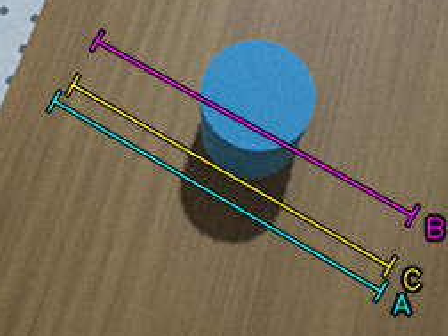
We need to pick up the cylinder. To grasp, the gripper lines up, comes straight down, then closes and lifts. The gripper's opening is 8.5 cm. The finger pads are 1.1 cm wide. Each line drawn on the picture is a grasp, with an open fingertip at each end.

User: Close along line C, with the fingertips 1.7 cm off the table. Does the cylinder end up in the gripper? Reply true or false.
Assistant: false
